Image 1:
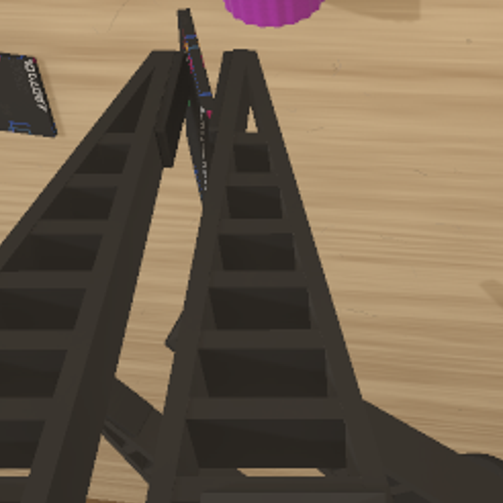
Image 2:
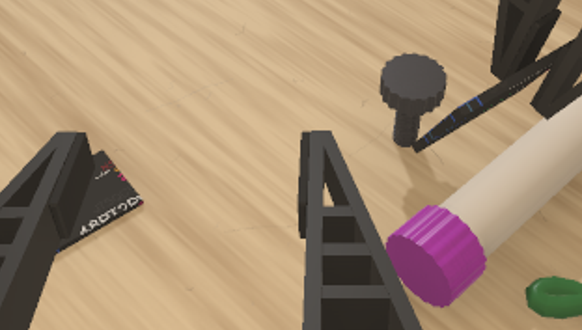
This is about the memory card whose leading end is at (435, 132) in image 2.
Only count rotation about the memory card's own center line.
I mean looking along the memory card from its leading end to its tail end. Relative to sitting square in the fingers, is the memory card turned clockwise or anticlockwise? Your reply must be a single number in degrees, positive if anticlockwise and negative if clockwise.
-18

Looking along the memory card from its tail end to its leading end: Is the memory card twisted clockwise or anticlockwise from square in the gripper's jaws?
anticlockwise
